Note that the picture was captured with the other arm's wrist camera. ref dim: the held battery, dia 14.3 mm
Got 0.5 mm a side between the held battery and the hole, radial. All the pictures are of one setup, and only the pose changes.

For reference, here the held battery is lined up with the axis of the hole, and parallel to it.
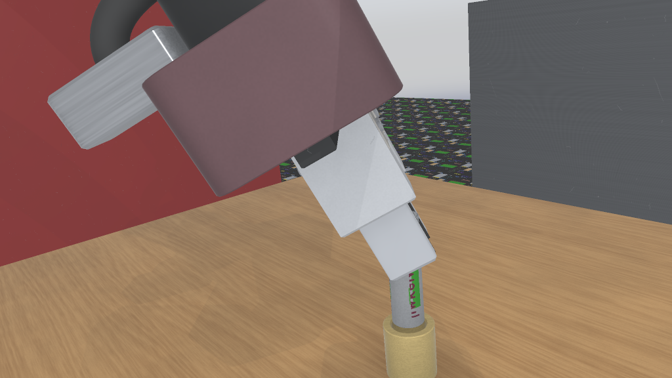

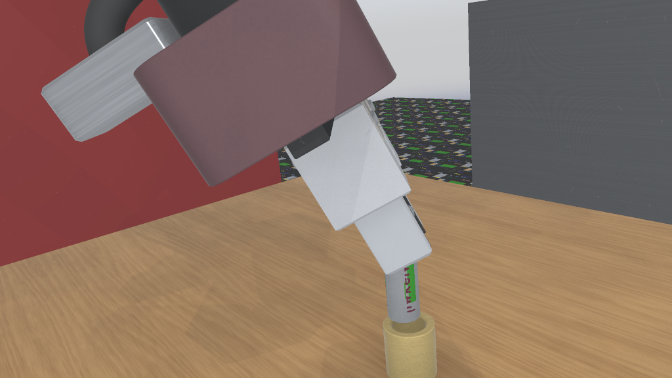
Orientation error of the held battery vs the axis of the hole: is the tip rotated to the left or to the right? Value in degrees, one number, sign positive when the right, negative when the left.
0.0
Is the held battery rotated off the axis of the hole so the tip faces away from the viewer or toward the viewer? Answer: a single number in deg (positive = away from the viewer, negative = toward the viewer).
0.0
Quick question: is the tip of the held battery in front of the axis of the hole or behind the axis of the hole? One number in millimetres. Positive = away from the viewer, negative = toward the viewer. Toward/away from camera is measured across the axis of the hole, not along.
-0.2
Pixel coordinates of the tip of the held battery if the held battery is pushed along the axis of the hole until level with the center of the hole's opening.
x=404, y=323

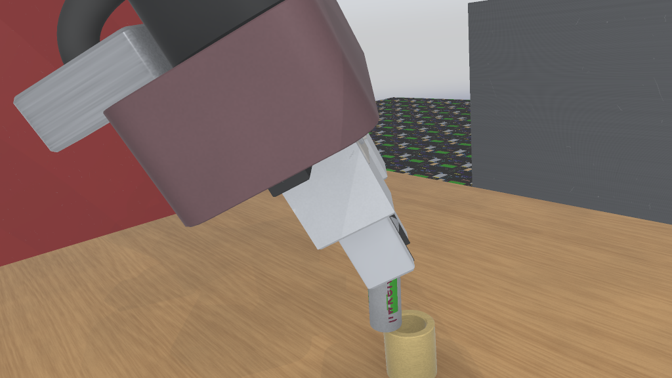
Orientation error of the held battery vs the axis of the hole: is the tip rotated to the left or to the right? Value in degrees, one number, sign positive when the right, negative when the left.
-1.9
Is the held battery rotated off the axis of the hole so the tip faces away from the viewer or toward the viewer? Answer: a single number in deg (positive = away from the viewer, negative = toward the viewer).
+4.3
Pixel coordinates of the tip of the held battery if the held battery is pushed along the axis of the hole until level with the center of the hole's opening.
x=385, y=324
